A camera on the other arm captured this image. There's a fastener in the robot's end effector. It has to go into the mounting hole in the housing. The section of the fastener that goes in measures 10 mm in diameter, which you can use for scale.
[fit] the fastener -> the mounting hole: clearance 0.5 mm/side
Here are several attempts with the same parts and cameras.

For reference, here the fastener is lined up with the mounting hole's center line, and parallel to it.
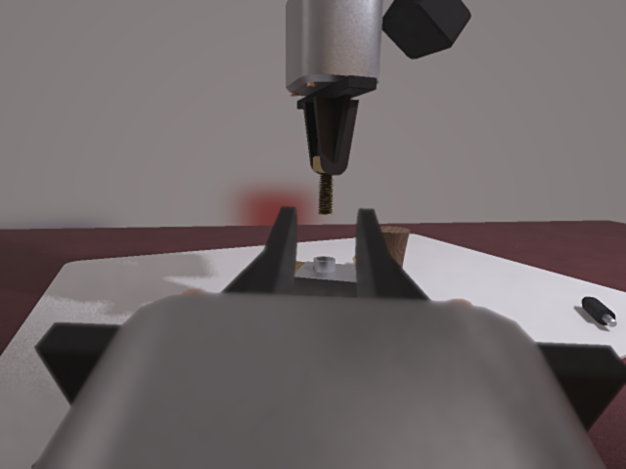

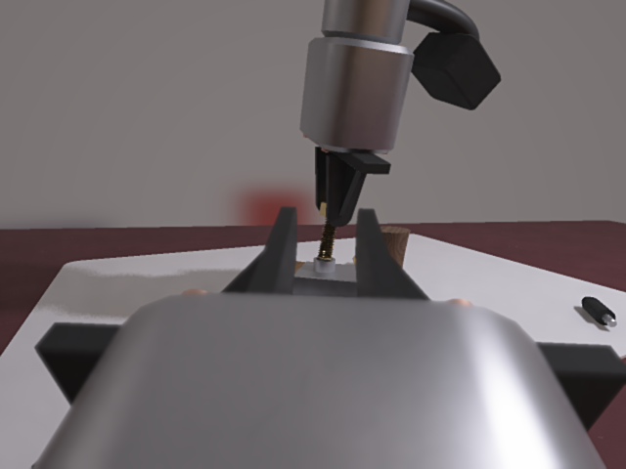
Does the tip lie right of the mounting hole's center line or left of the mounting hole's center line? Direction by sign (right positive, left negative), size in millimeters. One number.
0.0
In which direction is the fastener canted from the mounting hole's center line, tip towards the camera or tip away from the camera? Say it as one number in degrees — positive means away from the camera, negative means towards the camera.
-8
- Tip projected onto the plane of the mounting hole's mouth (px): (324, 259)
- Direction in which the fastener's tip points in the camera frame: [-0.18, 0.98, 0.07]
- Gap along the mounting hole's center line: 1.1 mm

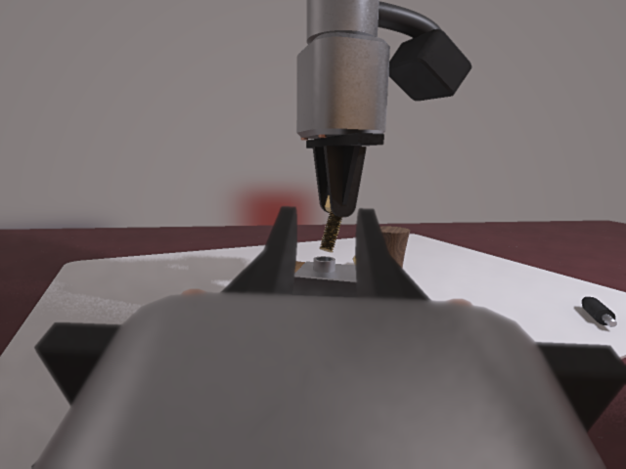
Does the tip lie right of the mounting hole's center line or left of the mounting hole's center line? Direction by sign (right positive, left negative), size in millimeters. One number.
1.0
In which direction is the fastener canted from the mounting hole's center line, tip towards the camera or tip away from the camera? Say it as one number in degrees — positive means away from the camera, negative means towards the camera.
-21
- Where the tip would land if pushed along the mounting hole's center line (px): (325, 259)
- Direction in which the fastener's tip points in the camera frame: [-0.28, 0.95, -0.15]
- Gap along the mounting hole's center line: 6.0 mm

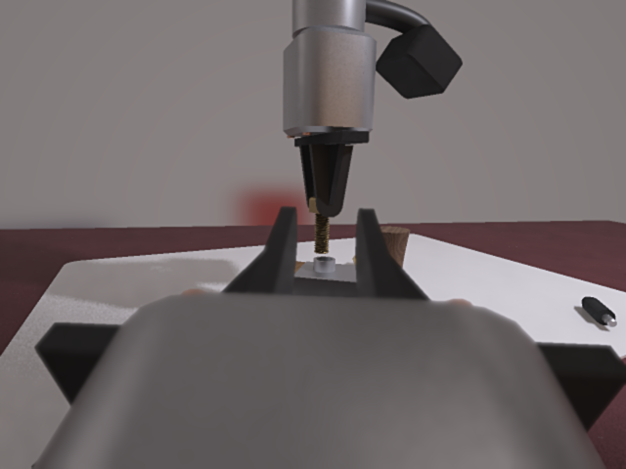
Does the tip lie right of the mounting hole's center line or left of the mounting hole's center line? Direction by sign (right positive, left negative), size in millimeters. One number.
-2.1
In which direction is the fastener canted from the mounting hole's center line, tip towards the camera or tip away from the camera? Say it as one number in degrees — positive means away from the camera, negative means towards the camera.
0
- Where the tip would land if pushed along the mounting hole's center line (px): (321, 258)
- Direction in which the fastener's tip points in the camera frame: [-0.02, 0.98, 0.20]
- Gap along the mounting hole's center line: 3.9 mm

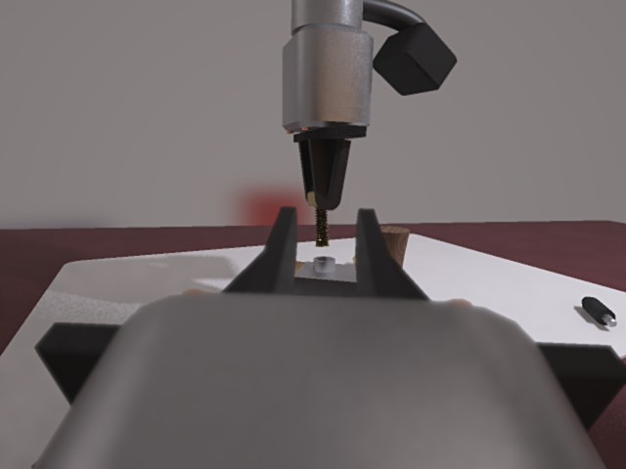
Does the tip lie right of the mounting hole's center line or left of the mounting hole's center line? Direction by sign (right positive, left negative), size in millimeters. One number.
-1.5
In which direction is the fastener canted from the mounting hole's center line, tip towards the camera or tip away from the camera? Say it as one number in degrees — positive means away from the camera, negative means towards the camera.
-8
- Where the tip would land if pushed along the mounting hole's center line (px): (322, 257)
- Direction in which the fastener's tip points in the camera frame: [0.03, 1.00, 0.06]
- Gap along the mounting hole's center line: 7.5 mm

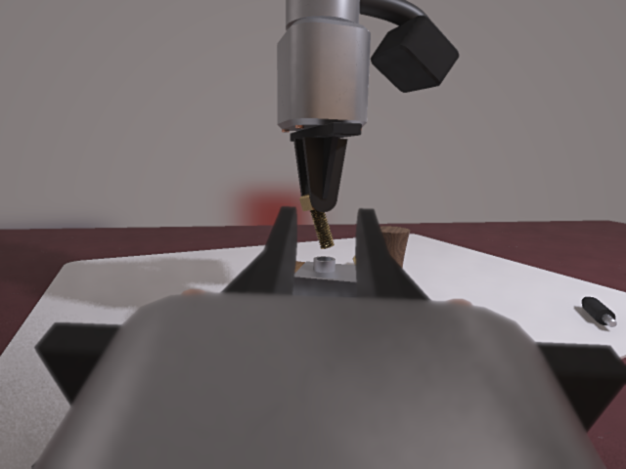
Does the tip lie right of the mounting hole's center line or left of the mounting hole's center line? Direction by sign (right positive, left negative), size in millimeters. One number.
2.0
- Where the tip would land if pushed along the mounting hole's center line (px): (327, 259)
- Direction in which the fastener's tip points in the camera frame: [0.28, 0.94, 0.18]
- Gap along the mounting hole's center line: 8.4 mm

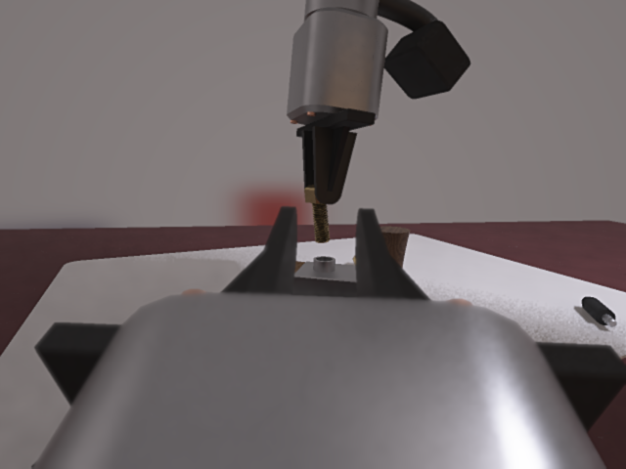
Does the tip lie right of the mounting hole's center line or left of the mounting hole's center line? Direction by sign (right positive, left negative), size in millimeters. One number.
-1.4
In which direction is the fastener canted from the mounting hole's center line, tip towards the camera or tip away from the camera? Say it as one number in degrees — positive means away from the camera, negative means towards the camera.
6
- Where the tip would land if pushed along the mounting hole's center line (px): (322, 259)
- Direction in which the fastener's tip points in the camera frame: [0.09, 0.95, 0.29]
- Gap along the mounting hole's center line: 12.2 mm

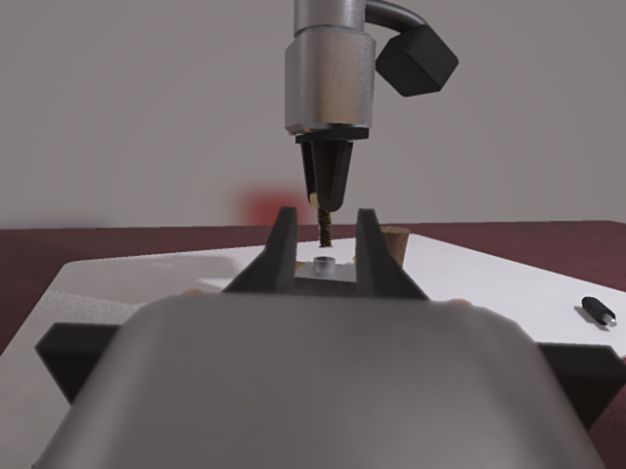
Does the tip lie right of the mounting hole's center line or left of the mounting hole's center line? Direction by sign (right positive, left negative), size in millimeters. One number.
0.9
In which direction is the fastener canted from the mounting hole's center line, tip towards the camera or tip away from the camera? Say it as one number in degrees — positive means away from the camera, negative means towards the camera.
-15
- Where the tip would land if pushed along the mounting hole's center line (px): (325, 258)
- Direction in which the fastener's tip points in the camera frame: [0.05, 1.00, -0.06]
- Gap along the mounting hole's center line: 7.3 mm
